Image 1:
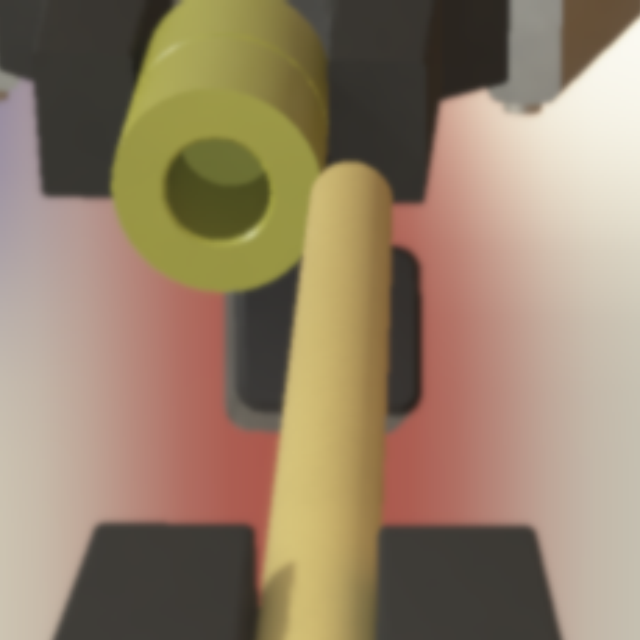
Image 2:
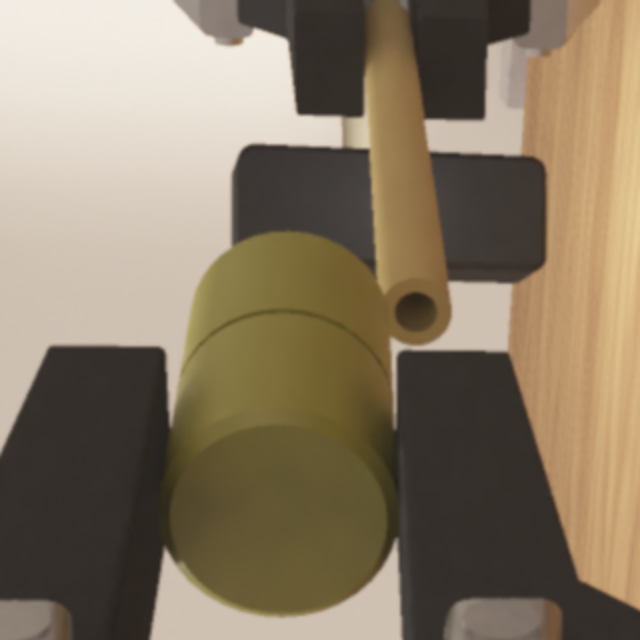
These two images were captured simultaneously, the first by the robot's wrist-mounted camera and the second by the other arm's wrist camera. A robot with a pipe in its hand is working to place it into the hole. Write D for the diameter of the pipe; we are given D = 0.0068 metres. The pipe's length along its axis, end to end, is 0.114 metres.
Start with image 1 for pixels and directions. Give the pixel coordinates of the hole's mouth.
(217, 192)
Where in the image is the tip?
(351, 202)
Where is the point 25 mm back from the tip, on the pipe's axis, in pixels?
(344, 295)
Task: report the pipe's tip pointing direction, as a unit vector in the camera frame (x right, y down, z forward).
[-0.10, -0.47, 0.88]
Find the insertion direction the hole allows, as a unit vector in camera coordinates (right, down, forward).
[-0.11, -0.49, 0.87]
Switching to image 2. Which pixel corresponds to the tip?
(416, 312)
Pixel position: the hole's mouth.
(290, 325)
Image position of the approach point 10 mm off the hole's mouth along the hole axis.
(293, 283)
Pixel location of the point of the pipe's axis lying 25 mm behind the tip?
(407, 225)
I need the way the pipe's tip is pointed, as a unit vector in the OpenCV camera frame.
[0.13, 0.48, -0.87]
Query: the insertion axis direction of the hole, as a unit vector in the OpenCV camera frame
[0.13, 0.50, -0.86]
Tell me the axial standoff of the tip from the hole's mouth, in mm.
7.2 mm
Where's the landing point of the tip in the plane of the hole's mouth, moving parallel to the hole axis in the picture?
(418, 342)
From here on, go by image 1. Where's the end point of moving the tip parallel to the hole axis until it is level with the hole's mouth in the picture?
(352, 177)
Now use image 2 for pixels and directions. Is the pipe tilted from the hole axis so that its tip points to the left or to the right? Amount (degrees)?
0°
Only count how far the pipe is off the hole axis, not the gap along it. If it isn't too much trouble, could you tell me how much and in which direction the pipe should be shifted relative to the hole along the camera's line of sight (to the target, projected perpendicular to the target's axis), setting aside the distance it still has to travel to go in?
1.7 mm toward the camera
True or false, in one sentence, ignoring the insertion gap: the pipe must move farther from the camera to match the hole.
False, it must not move farther from the camera.
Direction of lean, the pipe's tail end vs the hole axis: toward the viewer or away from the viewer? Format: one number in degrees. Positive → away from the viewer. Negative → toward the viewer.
1
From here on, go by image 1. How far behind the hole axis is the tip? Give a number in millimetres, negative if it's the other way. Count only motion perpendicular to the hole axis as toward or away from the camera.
-3.1
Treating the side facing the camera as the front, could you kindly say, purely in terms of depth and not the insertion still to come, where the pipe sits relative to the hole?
In front of it
